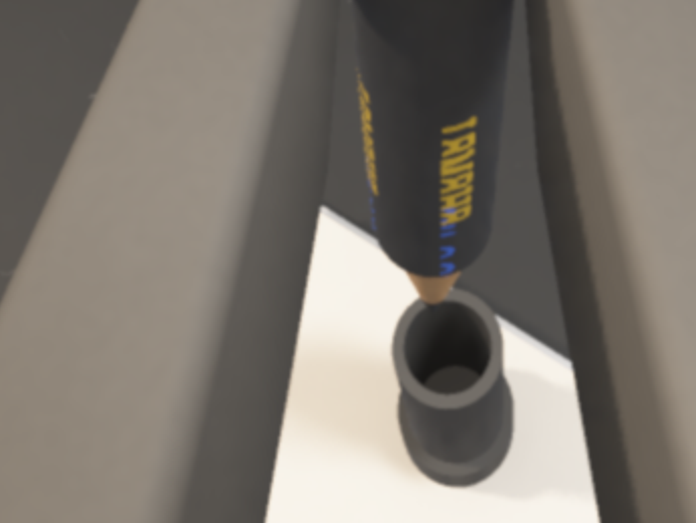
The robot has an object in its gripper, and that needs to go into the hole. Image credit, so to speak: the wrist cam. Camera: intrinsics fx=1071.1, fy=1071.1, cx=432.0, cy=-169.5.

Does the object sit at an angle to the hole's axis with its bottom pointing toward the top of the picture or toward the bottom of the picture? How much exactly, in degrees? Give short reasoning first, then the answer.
Bottom at x=432, y=307
50 mm back along its center line: x=432, y=126
If it were straight, that would be at x=407, y=139
The difference has a component of 12.5 px toward the top of the picture
At about 9.6 px/mm, that's 12.5 / 9.6 = 1.3 mm
Its top leans asin(1.3 / 50) = 1° that way, so its bottom points toward the bottom of the picture
Answer: 1 degree down

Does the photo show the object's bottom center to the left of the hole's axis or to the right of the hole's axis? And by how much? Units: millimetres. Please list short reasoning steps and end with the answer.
Bottom at x=432, y=307, hole at x=447, y=346
Gap along the axis ≈ 40.1 mm
Pushed straight in, it lands at x=444, y=388
Its miss has a component of 3.2 px left
Scale that way ≈ 6.16 px/mm
Offset = 3.2 / 6.16 = 0.5 mm
Answer: 0.5 mm left

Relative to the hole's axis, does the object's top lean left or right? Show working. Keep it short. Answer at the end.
Bottom at x=432, y=307
50 mm back along its center line: x=432, y=126
If it were straight, that would be at x=407, y=139
The difference has a component of 25.0 px right
At about 10.22 px/mm, that's 25.0 / 10.22 = 2.4 mm
Its top leans asin(2.4 / 50) = 3° that way, so its bottom points left
Answer: Right

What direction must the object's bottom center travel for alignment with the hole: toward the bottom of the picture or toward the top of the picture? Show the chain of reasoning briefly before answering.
Bottom at x=432, y=307, hole at x=447, y=346
Gap along the axis ≈ 40.1 mm
Pushed straight in, it lands at x=444, y=388
Its miss has a component of 42.0 px toward the bottom of the picture
Scale that way ≈ 6.66 px/mm
Offset = 42.0 / 6.66 = 6.3 mm
Answer: Up
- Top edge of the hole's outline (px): x=447, y=300
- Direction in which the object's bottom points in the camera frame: [0.00, 0.68, 0.73]
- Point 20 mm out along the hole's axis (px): x=442, y=306
